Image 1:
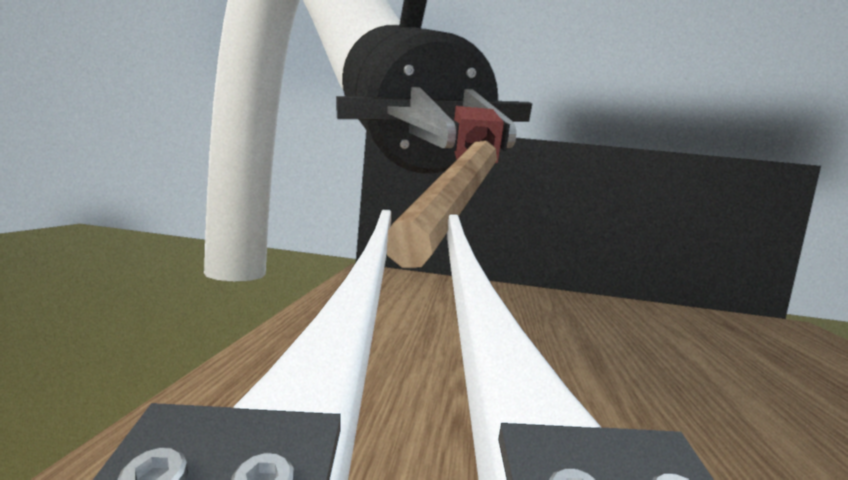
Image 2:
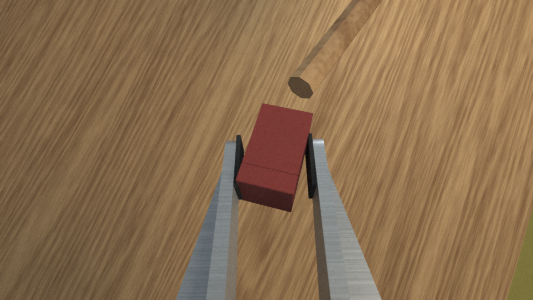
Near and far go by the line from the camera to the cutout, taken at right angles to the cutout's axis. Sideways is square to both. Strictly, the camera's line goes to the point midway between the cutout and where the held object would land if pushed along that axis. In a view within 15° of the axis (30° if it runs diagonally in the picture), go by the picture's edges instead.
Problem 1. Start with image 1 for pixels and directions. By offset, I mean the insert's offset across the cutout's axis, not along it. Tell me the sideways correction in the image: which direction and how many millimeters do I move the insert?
Right, 1.5 mm

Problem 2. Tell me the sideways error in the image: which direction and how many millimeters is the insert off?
Left, 1.5 mm

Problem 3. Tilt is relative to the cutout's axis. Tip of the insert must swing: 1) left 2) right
1

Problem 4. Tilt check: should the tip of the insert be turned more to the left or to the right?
left

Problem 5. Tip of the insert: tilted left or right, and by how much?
Right by 15°

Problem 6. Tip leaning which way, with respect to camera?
Away from the camera.

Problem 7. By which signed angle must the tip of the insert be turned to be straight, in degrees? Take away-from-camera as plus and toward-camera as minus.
-11°
